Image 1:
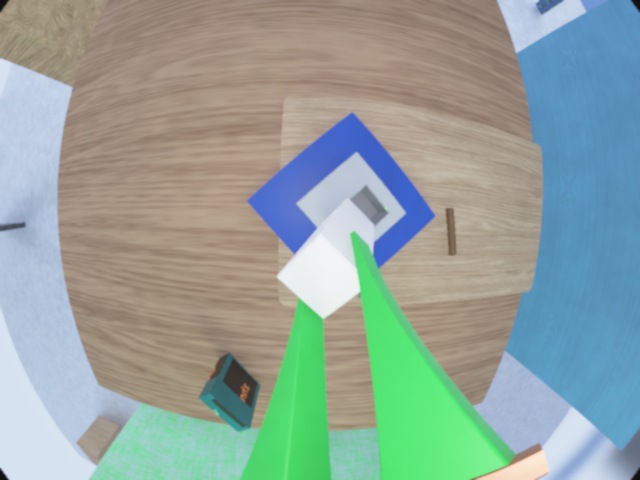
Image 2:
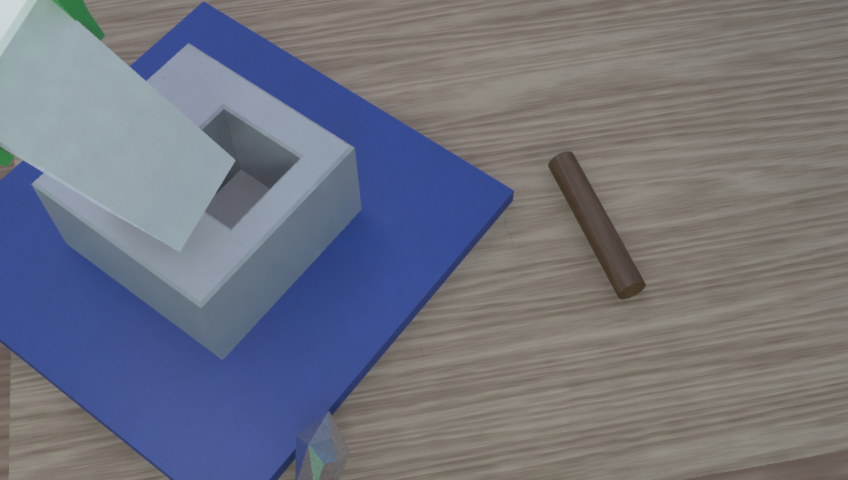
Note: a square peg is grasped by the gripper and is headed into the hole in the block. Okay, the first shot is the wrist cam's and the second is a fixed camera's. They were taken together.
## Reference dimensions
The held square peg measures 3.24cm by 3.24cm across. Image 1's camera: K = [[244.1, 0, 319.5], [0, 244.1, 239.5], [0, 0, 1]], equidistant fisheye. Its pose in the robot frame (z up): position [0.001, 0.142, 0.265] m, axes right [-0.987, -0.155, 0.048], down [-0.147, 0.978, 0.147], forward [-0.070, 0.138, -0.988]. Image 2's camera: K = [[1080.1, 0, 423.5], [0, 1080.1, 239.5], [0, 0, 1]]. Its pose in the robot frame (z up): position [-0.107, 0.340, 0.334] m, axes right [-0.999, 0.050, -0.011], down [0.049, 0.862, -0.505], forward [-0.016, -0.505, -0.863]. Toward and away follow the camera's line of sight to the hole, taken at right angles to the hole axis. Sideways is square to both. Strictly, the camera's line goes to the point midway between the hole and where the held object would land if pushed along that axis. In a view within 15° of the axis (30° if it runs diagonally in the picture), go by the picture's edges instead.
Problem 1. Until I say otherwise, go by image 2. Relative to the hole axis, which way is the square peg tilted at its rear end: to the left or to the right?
left

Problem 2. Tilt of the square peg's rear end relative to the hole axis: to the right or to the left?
left

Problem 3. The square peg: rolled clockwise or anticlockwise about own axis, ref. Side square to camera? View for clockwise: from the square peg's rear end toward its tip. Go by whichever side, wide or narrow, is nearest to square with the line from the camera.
anticlockwise

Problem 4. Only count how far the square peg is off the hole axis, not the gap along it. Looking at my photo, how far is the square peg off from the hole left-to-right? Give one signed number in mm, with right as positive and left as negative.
-18.9 mm

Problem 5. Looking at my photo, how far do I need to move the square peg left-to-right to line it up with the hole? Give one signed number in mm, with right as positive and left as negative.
+18.9 mm

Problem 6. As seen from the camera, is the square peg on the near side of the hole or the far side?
near

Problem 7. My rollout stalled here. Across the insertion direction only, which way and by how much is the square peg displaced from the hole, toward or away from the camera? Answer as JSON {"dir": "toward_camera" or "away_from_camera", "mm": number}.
{"dir": "toward_camera", "mm": 7.8}

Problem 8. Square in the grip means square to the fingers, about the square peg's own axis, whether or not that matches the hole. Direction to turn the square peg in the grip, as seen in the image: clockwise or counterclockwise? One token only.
clockwise

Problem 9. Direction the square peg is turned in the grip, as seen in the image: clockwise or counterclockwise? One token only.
counterclockwise

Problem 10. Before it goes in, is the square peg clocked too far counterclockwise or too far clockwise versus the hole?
counterclockwise

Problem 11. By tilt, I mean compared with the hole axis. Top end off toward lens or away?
toward

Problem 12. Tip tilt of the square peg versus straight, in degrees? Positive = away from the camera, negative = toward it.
+7.7°
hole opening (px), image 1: (364, 211)
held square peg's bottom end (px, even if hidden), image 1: (347, 223)
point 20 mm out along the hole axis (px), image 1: (370, 211)
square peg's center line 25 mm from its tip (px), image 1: (344, 231)
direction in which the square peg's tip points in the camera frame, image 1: [0.22, -0.31, 0.92]
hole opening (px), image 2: (226, 165)
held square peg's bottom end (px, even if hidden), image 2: (169, 185)
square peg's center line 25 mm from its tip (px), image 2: (129, 156)
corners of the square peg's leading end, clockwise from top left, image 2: (158, 125), (232, 163), (180, 247), (107, 206)
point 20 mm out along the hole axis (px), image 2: (215, 128)
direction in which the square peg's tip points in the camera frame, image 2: [0.24, 0.28, 0.93]
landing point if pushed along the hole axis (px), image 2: (176, 202)
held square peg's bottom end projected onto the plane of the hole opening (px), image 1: (346, 222)

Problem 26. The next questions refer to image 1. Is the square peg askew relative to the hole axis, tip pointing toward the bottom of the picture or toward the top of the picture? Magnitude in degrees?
10.0° up

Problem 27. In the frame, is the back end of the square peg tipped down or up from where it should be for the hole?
down
